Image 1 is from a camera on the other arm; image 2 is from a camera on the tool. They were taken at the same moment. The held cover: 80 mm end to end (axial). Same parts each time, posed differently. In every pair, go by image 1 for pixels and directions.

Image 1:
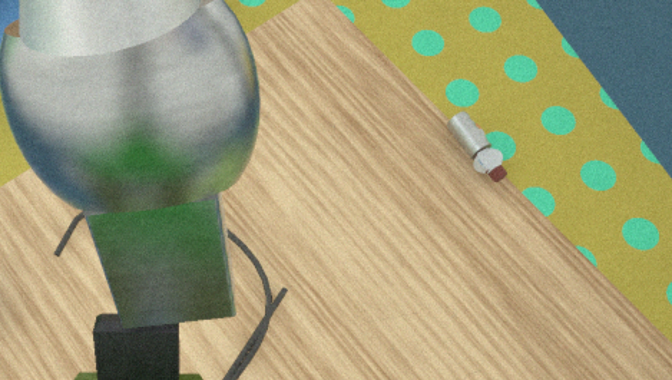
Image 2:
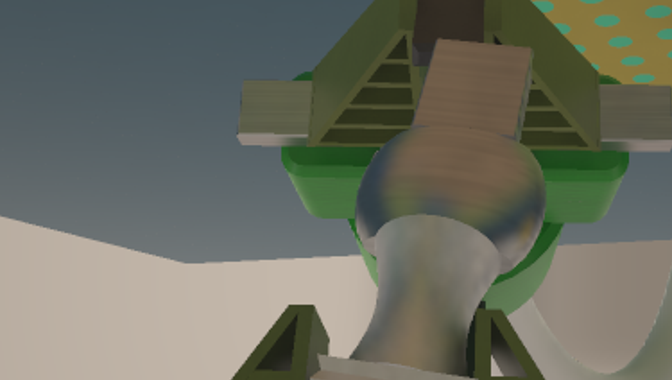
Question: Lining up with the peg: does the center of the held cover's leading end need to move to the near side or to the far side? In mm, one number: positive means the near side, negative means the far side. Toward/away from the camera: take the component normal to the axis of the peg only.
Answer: 0
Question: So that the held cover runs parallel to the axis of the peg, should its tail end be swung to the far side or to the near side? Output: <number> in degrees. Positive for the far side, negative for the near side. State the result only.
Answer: 13

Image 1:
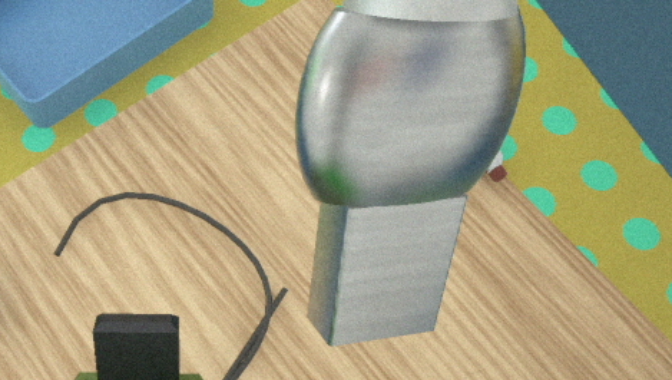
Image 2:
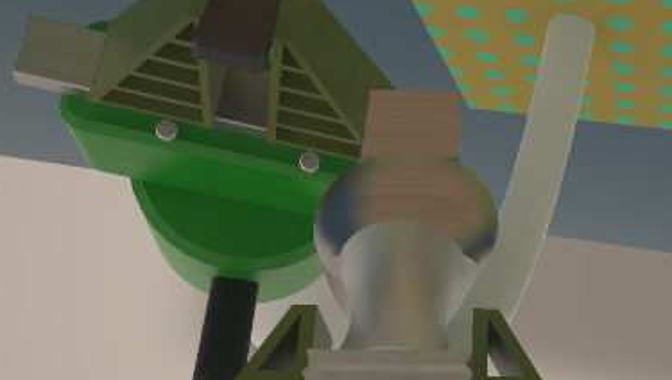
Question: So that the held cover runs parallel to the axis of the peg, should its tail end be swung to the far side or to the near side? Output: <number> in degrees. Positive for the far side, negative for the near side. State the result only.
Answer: 0

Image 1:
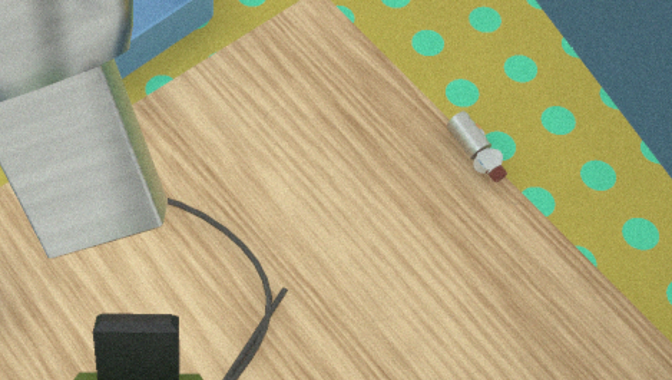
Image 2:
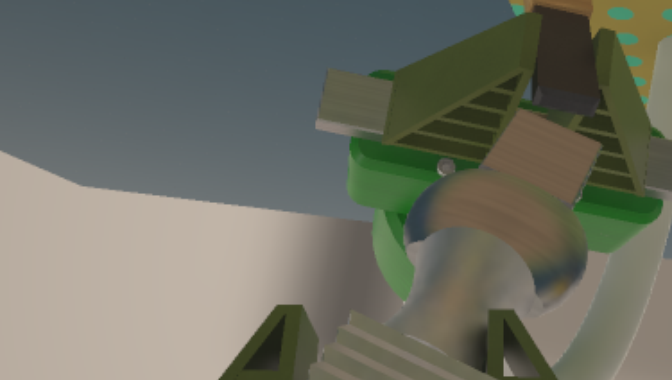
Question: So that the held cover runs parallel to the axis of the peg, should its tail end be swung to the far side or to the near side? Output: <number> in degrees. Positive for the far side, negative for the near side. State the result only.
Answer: -2

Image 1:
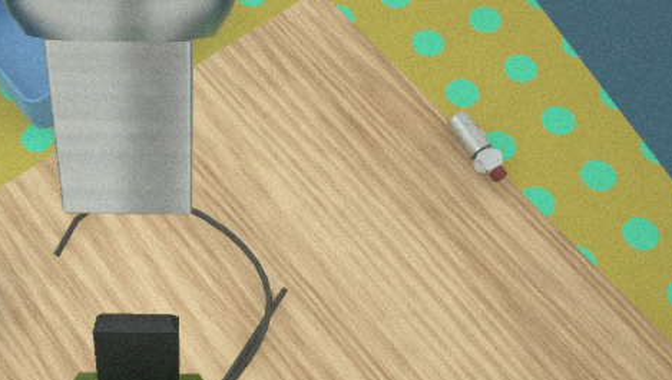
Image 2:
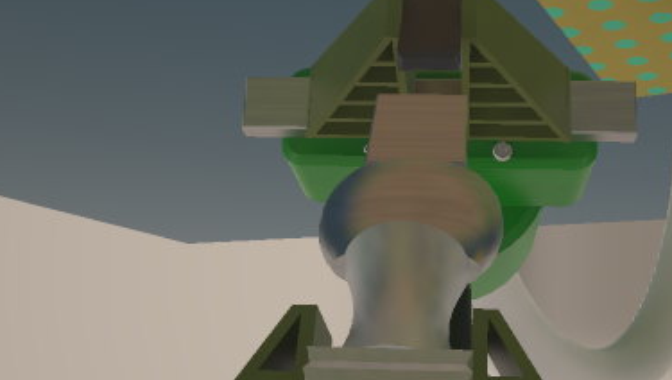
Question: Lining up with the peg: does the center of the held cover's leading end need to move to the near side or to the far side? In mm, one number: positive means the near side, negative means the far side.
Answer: 0
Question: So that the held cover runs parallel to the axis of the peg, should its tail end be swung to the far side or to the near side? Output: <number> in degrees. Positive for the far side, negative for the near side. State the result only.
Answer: 0

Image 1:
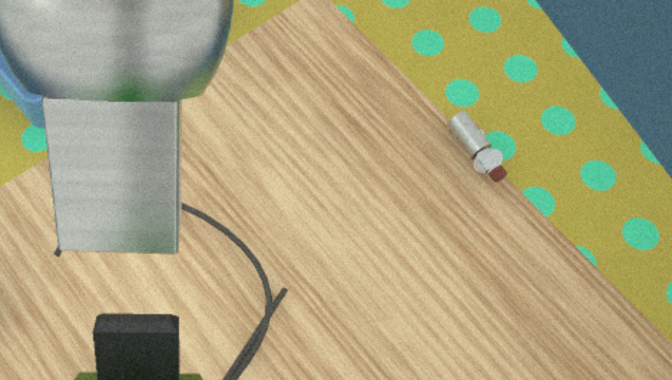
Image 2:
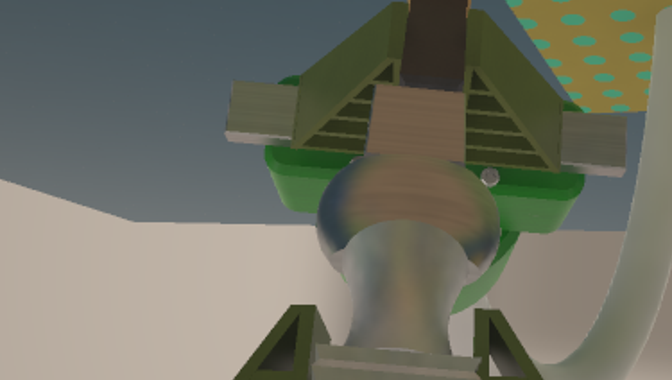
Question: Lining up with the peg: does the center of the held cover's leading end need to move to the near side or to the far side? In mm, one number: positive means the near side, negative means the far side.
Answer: 3
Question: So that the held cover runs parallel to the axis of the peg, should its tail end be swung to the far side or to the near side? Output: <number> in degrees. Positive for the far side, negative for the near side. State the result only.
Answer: 1
